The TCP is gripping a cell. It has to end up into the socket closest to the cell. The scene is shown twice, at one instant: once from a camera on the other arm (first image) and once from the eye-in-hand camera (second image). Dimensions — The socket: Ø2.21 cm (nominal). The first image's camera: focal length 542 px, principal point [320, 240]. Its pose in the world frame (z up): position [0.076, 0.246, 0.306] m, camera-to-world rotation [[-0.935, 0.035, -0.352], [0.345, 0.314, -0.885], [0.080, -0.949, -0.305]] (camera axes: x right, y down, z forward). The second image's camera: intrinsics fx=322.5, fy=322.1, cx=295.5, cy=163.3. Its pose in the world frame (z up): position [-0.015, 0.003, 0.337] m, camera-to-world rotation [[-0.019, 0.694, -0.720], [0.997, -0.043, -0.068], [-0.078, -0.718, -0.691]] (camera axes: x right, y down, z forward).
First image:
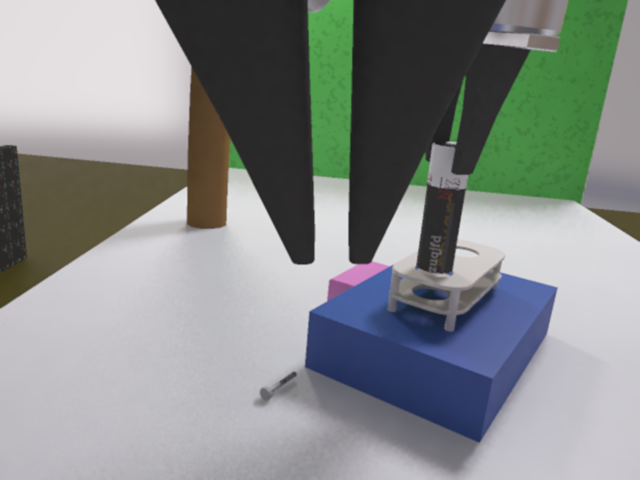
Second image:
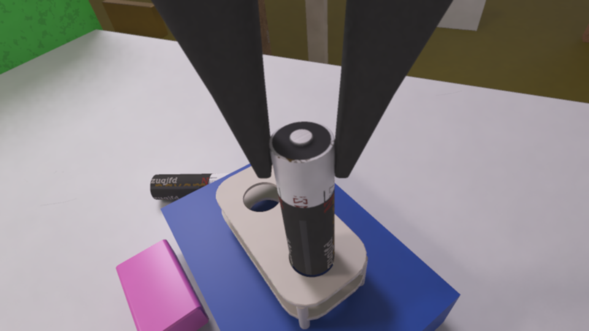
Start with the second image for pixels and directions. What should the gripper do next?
It's lined up and straight, so guide it straight in.
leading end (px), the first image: [434, 267]
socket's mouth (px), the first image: [434, 269]
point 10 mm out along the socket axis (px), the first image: [436, 253]
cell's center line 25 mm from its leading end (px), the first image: [440, 225]
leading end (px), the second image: [312, 254]
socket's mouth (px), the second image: [311, 255]
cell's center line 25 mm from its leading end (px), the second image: [309, 222]
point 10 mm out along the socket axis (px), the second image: [310, 243]
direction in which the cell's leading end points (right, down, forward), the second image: [0.08, 0.72, 0.69]
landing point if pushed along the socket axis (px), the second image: [312, 255]
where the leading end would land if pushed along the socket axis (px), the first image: [433, 270]
